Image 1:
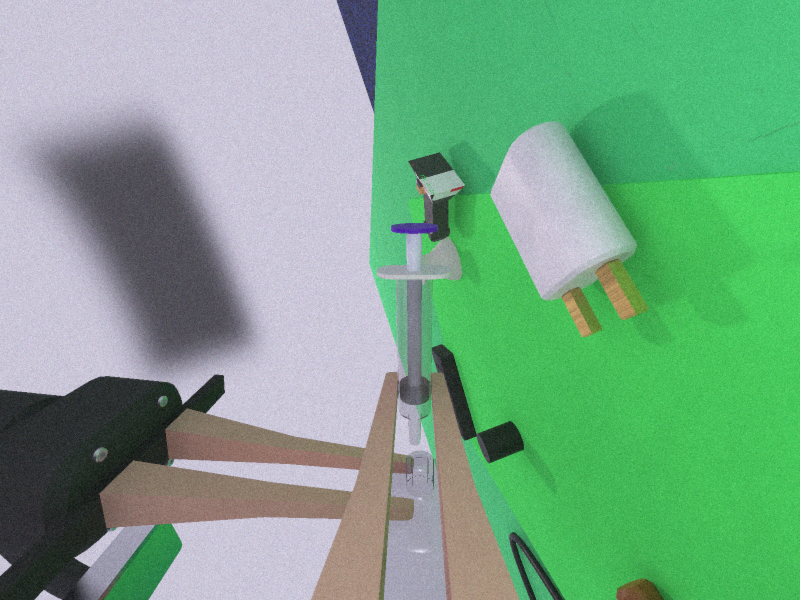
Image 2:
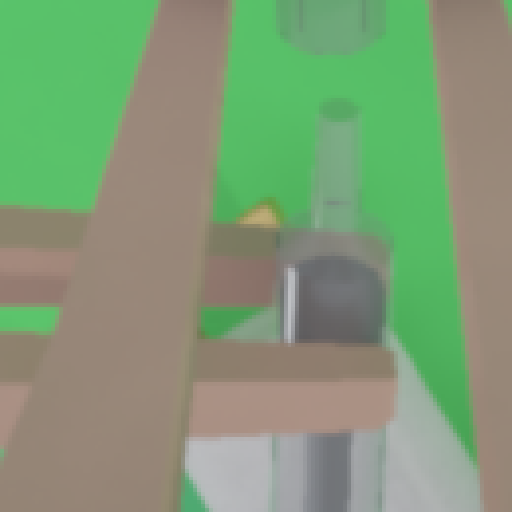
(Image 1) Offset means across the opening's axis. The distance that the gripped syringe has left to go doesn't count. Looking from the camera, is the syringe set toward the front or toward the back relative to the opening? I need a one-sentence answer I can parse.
It is set toward the back.

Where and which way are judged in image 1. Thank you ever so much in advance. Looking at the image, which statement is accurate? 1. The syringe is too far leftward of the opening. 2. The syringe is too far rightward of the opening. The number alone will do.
1

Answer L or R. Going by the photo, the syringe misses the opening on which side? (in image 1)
L

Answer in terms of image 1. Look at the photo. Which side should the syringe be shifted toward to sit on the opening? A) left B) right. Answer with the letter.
B

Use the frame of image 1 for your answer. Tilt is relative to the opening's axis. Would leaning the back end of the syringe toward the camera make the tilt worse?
Yes
